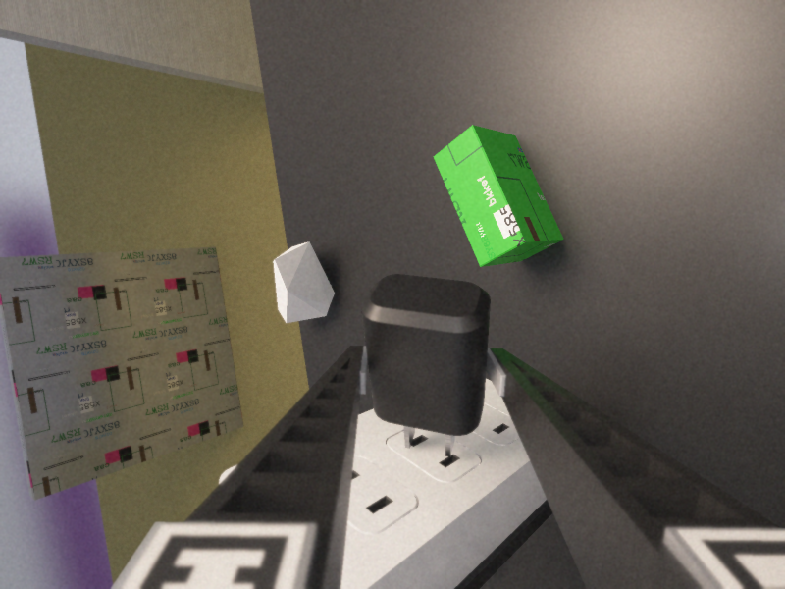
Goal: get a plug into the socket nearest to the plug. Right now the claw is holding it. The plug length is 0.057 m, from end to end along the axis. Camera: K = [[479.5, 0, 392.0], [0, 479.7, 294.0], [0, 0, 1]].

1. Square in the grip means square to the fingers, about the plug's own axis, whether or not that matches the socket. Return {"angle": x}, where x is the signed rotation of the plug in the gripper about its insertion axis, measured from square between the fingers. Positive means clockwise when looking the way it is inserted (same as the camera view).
{"angle": 18}
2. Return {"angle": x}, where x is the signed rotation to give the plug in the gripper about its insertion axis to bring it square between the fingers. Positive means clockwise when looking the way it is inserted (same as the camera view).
{"angle": -18}
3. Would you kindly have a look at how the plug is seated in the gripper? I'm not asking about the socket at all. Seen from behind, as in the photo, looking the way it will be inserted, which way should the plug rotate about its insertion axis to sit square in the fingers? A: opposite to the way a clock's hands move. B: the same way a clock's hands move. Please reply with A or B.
A
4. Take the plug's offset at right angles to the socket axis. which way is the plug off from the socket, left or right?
left
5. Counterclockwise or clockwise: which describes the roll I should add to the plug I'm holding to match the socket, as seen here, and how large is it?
Clockwise, 26°.
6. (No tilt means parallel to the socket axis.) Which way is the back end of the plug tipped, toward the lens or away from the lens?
Toward the lens
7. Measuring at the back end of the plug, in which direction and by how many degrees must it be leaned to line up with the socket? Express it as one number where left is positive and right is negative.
-8°
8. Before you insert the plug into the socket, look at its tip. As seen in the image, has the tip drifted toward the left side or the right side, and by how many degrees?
The right side, 8 degrees
